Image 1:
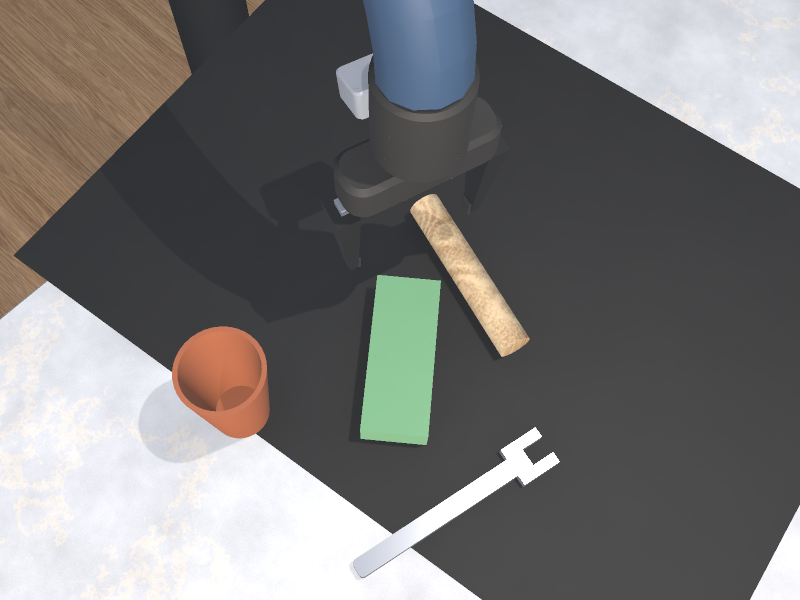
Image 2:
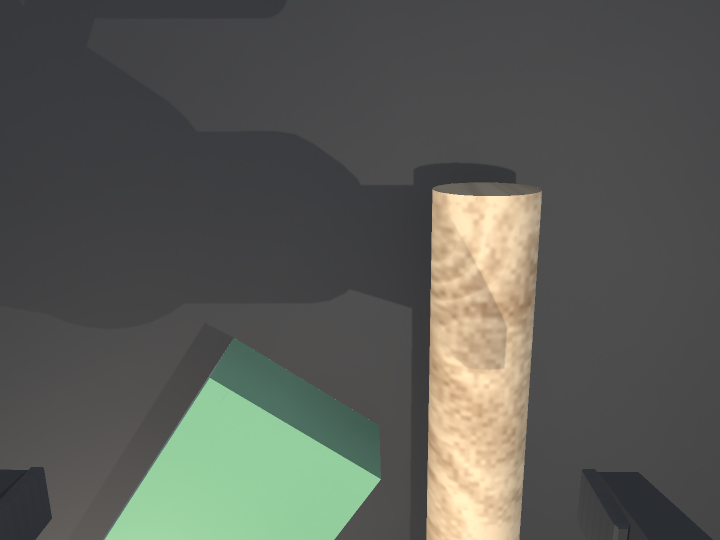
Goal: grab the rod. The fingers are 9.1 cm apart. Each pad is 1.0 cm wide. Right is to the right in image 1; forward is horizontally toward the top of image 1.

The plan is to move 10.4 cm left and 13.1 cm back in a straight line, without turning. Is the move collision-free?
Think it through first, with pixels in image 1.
Path of the gripper's tip: (411, 234) to (262, 403)
Height above the table: 7.1 cm to 7.1 cm
After 9.0 cm, a finger hits the cup at (262, 352).
Answer: No.
